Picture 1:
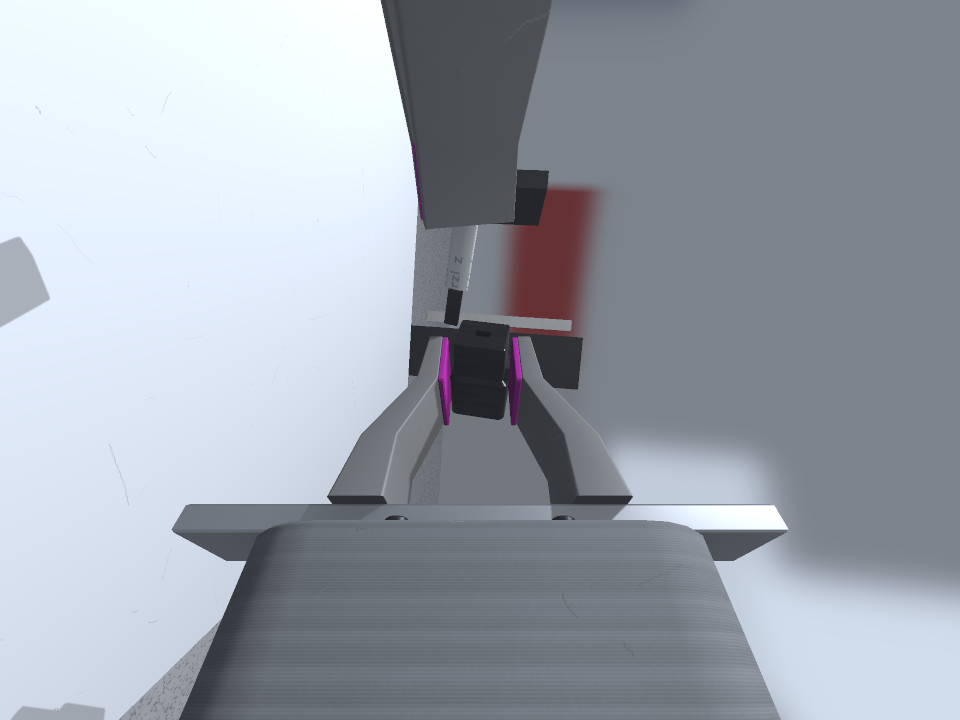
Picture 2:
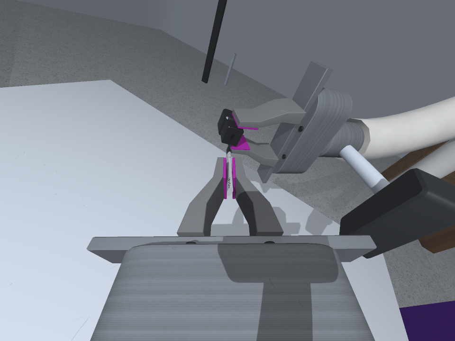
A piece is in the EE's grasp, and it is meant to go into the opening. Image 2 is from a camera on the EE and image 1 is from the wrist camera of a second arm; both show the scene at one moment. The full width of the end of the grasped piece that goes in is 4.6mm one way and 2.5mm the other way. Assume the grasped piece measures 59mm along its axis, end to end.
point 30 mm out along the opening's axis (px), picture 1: (485, 246)
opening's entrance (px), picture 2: (232, 137)
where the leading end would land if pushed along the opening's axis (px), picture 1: (451, 330)
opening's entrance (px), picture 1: (482, 333)

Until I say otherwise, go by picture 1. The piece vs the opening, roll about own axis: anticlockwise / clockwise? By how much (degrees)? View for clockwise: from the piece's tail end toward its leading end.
Unclear from this view: somewhere between 10.0 deg clockwise and 19.0 deg anticlockwise. I'd look again from closer, or from another side.
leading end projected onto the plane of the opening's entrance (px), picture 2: (227, 146)

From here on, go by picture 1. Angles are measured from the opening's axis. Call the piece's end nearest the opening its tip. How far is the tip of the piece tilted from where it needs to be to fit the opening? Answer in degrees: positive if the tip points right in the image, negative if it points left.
-9.2°

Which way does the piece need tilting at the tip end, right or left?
Right

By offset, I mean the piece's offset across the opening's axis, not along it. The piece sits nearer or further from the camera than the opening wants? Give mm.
Further, 2 mm.

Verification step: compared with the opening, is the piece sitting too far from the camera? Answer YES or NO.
YES
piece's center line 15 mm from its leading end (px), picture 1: (457, 280)
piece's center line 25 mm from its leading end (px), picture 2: (228, 162)

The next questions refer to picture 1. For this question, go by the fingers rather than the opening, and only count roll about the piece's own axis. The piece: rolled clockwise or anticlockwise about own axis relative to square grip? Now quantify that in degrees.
Hard to tell from this view: somewhere between 25.0 deg clockwise and 5.0 deg anticlockwise. I'd look again from closer, or from another side.
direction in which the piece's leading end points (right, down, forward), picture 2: [-0.01, -0.57, 0.82]
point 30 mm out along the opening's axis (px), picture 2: (237, 159)
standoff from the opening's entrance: 3 mm

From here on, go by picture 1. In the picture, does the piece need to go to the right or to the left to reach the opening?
It needs to go to the right.

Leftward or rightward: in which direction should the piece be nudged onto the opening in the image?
Rightward

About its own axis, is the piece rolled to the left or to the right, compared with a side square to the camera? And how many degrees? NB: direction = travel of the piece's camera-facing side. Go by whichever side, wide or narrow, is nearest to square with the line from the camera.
Unclear from this view: probably between 12.0 deg left and 17.0 deg right. I'd look again from closer, or from another side.
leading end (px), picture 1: (451, 323)

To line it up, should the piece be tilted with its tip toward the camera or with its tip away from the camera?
Tilt it 7.5° with its tip away from the camera.

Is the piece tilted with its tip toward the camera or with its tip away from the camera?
It's tilted 7.5° with its tip toward the camera.
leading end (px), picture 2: (228, 148)
